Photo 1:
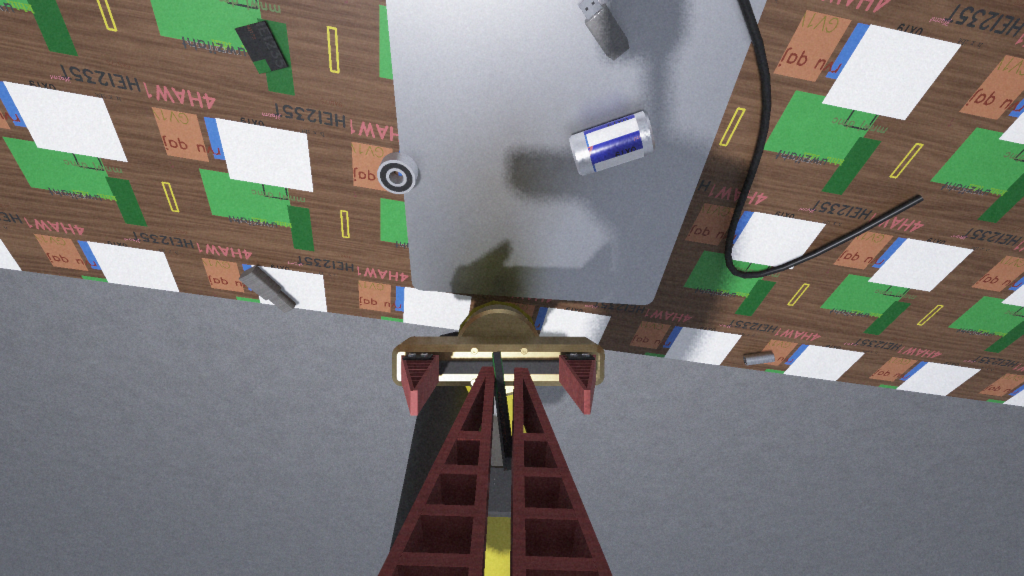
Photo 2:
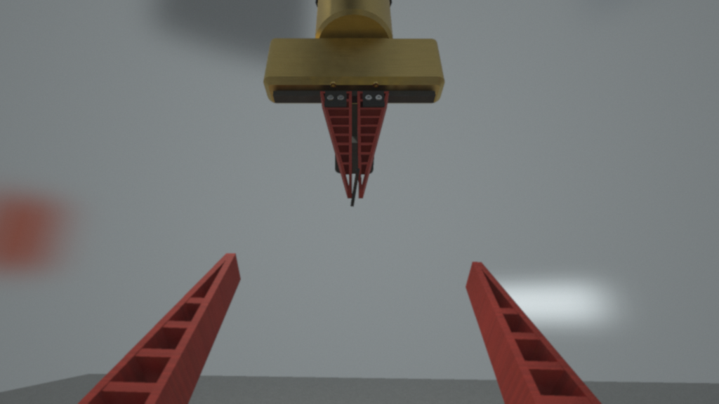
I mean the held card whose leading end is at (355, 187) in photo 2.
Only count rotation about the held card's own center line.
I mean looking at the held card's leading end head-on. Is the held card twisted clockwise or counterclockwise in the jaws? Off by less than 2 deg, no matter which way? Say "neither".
Clockwise

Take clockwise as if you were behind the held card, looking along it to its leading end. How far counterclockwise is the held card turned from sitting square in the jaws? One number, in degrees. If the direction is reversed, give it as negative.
9

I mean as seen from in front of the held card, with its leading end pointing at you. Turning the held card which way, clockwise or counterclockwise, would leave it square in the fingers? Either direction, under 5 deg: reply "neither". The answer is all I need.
Counterclockwise

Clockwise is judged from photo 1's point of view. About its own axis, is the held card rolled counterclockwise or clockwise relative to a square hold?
Counterclockwise
